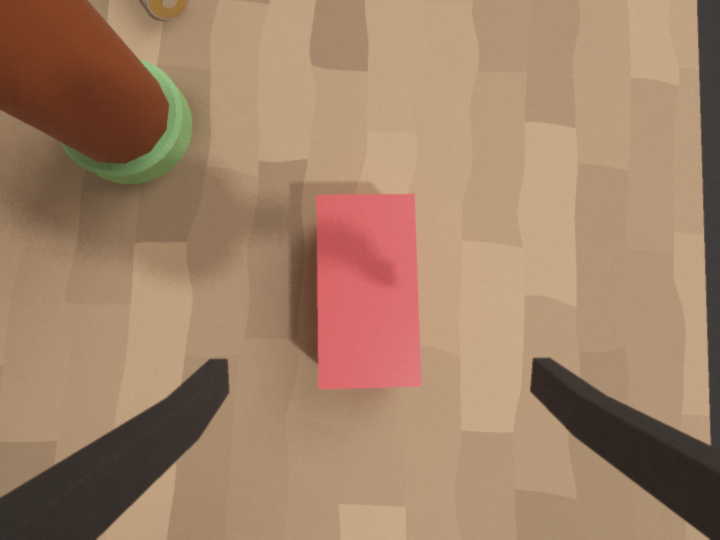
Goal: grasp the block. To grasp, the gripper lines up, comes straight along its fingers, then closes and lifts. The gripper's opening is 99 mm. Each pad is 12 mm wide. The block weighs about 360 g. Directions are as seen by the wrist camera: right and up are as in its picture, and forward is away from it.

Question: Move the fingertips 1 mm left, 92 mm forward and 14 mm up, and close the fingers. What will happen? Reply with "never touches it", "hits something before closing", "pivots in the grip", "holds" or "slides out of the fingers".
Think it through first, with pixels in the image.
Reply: Open fingertips: (283, 306) and (457, 306)
Their height above the table: 65 mm
Way in: clear.
Between the pads: nothing. They close 5 mm short of it.
Answer: never touches it

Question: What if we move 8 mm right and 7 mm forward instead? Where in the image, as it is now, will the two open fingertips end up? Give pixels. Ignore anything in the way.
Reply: (260, 370) and (545, 369)

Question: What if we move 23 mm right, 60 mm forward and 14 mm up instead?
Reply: (318, 312) and (522, 312)
